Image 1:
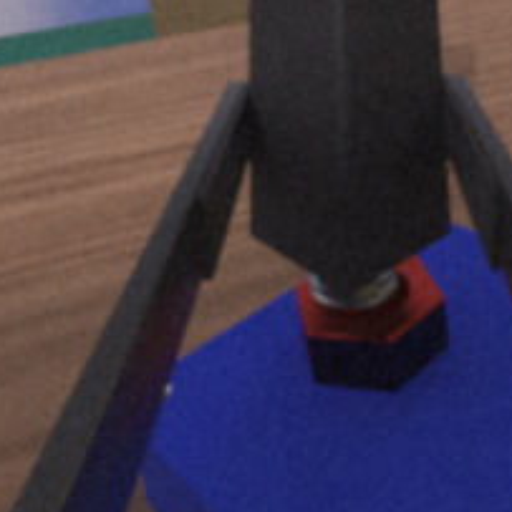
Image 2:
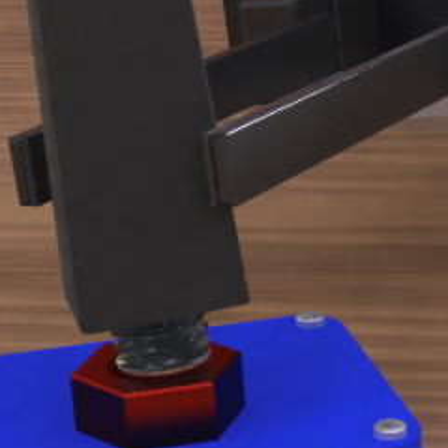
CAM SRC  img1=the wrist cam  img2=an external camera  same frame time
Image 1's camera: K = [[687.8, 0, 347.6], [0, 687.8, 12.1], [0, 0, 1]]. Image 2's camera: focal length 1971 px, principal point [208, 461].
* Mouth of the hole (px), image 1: [366, 291]
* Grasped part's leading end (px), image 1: [352, 285]
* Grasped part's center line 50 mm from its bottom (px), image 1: [343, 18]
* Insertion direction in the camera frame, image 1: [0.12, 0.97, 0.20]
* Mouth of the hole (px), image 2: [156, 362]
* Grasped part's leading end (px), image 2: [164, 361]
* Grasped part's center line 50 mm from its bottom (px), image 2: [115, 54]
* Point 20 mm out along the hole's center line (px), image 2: [145, 245]
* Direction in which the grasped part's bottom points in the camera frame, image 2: [0.14, 0.93, 0.35]
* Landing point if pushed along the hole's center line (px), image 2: [165, 366]
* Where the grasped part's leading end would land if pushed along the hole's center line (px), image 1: [352, 289]
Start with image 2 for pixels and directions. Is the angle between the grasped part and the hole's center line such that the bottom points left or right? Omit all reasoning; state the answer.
Right
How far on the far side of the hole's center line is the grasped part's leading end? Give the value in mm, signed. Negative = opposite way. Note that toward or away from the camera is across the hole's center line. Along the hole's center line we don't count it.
-2
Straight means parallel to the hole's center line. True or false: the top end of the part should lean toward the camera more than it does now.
True
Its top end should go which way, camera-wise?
Toward the camera.
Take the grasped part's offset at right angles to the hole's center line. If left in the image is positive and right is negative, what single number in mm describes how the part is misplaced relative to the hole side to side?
-1 mm
